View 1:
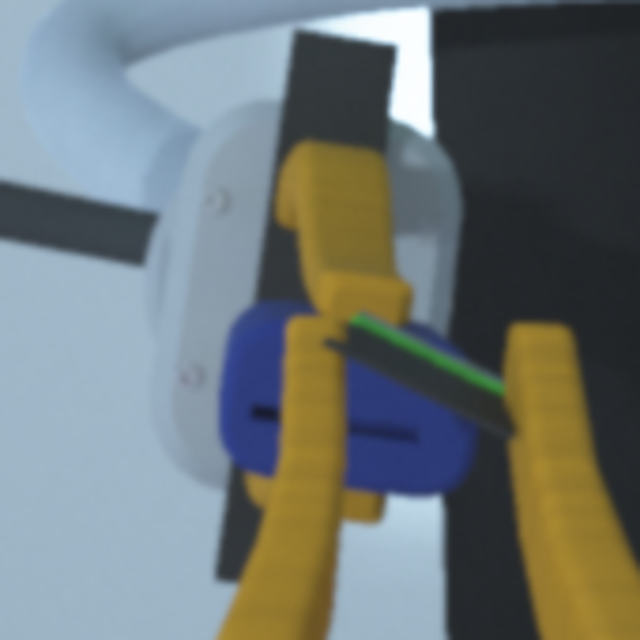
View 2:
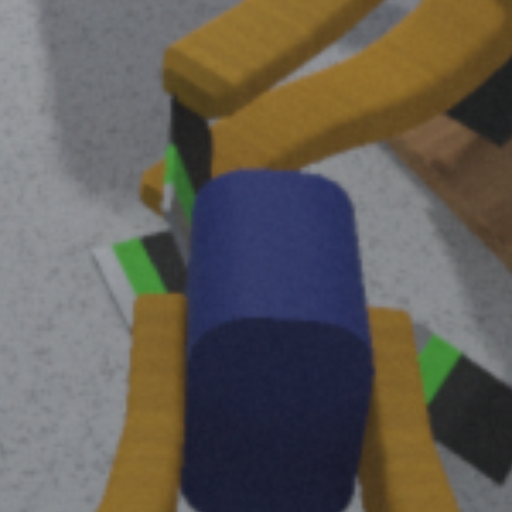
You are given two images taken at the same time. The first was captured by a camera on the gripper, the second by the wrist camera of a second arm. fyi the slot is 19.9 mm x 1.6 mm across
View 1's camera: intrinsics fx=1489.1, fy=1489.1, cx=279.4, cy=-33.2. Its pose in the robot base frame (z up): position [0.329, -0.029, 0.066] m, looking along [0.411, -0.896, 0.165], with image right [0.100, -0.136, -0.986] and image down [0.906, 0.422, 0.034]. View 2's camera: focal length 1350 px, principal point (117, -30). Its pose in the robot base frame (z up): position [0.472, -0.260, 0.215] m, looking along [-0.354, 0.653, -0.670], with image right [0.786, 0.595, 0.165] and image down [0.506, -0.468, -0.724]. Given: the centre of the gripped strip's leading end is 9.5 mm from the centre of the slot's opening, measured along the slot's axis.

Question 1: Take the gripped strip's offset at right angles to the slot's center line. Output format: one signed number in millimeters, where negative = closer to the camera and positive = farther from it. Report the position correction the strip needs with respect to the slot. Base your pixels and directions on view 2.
-8
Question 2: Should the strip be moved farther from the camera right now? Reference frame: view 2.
No
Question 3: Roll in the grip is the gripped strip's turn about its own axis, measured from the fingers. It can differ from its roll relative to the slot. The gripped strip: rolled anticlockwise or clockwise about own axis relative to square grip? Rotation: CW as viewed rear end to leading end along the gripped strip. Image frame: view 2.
clockwise
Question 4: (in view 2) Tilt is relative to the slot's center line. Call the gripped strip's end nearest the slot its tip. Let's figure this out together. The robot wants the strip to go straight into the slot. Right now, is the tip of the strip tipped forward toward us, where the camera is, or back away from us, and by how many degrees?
Back away from us, 12.2 degrees.
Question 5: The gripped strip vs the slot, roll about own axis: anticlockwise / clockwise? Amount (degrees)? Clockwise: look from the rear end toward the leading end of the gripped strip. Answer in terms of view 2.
clockwise, 16.7 deg
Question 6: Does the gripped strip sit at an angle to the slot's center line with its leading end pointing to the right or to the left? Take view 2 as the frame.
left
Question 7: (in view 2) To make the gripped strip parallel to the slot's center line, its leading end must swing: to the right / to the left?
right
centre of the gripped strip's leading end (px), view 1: (440, 353)
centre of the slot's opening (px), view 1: (337, 424)
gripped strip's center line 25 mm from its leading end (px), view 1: (419, 385)
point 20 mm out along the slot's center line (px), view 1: (351, 461)
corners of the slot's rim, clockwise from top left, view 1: (254, 405), (423, 429), (421, 443), (252, 419)
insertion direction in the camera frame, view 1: [-0.03, 0.12, 0.99]
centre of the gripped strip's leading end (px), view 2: (186, 257)
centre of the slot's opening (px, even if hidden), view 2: (282, 259)
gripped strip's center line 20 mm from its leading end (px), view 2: (192, 134)
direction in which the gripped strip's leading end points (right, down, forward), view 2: [-0.08, 0.68, -0.73]
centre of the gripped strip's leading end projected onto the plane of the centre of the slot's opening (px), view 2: (184, 312)
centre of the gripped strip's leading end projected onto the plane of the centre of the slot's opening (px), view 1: (428, 342)
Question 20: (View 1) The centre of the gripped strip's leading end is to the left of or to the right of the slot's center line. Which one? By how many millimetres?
right, 11 mm
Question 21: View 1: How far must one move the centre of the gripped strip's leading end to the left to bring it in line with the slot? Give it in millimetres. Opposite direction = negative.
11
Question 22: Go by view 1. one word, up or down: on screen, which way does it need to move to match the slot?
down
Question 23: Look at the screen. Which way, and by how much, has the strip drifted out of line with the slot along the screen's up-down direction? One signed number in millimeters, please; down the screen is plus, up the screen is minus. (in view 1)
-9 mm
